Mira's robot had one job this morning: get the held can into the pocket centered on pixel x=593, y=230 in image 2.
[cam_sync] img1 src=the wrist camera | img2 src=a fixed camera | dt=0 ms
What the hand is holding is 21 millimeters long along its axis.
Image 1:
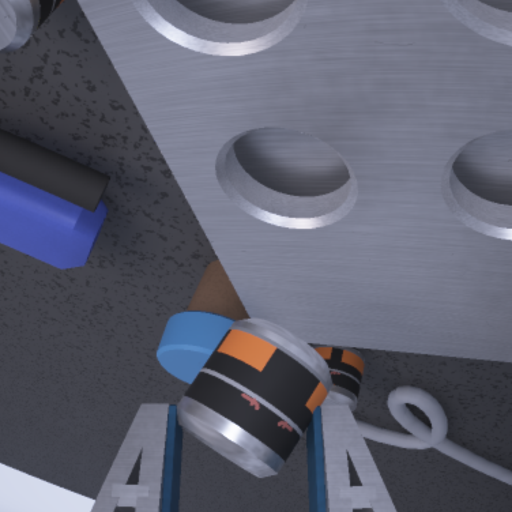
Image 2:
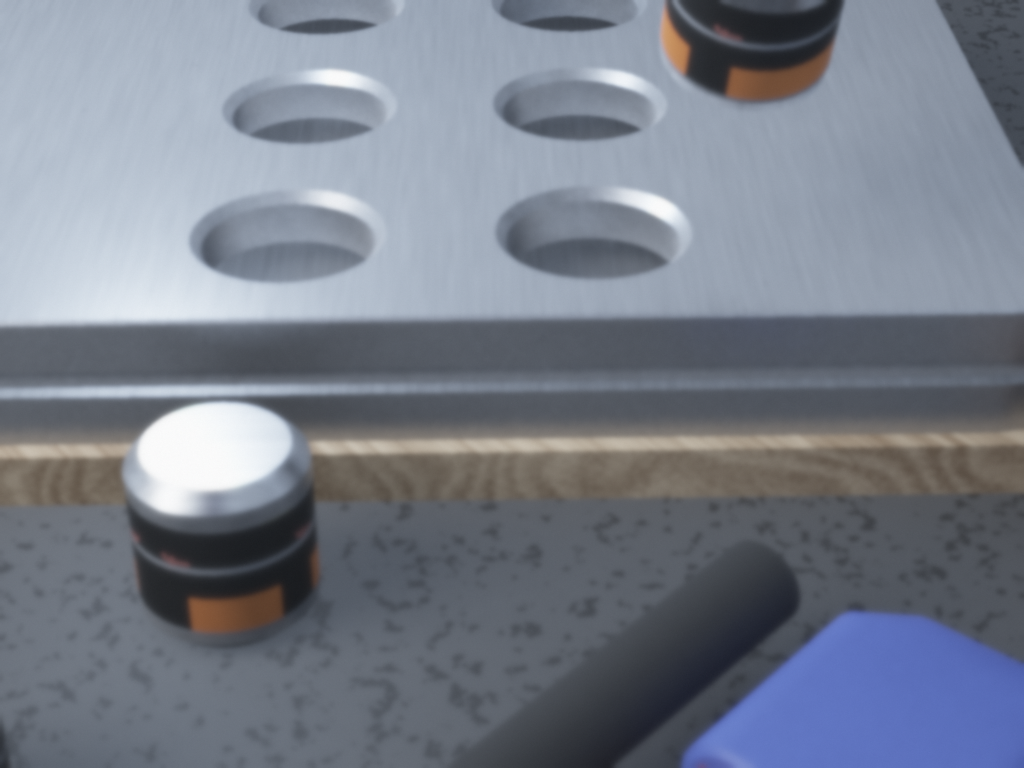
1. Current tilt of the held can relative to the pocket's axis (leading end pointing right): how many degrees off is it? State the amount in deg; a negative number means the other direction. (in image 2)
-5
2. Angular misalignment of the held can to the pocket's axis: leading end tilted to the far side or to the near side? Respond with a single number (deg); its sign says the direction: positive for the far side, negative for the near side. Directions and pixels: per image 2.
+20
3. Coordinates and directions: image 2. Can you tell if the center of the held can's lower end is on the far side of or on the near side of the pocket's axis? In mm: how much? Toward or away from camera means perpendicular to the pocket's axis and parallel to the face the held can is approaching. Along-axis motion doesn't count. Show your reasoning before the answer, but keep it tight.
Image 2: leading end at (742, 62), pocket at (593, 230)
Image 1: leading end at (288, 346), pocket at (285, 182)
Let g be the gap along the axis, d the offset away from image 2's camera, and s the offset to the right in image 2
s ≈ 17.3 mm
In image 2 it looks 20.3 mm out along the axis: 0.88 g + 0.47 d - 0.02 s = 20.3
In image 1 it looks 8.4 mm across the axis (right is positive): 0.95 d + 0.33 s = 8.4
Solving: g = 21.9 mm, d = 2.8 mm
So: 2.8 mm to the far side
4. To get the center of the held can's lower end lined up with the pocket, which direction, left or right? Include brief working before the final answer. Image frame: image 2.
Leading end at (742, 62), pocket at (593, 230)
Gap along the axis ≈ 21.8 mm
Pushed straight in, it lands at (732, 224)
Its miss has a component of 138.5 px right
Scale that way ≈ 8.03 px/mm
Offset = 138.5 / 8.03 = 17.2 mm
So: Left
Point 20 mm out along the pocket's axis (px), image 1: (257, 278)
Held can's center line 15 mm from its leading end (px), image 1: (240, 419)
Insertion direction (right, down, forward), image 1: [0.25, -0.88, 0.40]
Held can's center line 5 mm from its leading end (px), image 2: (748, 31)
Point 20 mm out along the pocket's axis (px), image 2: (595, 82)
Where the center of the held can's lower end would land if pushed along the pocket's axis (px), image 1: (312, 246)
